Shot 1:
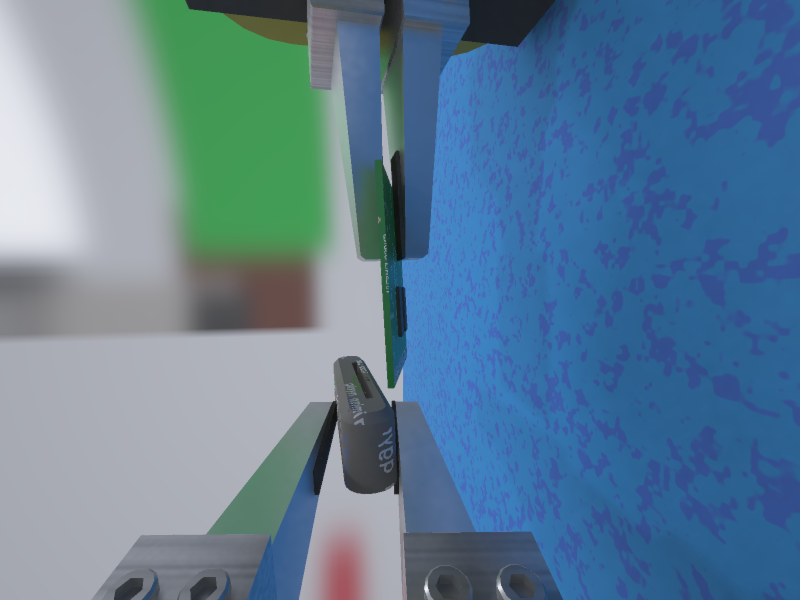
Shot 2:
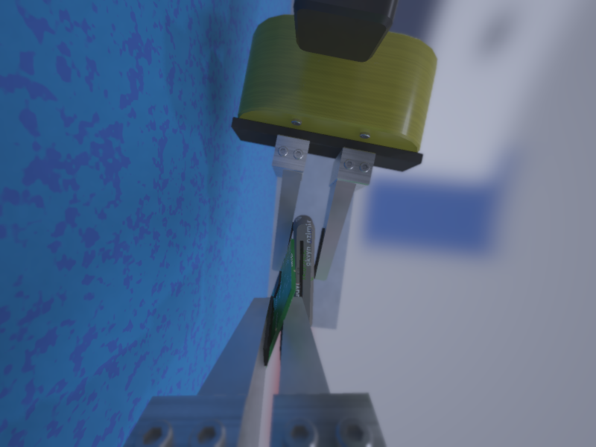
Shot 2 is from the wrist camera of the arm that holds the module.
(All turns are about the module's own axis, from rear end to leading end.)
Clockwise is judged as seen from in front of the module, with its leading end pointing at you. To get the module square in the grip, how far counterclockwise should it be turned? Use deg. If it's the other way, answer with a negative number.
-20.0
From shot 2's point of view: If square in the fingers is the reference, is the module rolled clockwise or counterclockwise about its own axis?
clockwise
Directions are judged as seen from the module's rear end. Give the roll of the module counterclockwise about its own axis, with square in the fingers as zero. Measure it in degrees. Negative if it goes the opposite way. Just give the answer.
-20.0
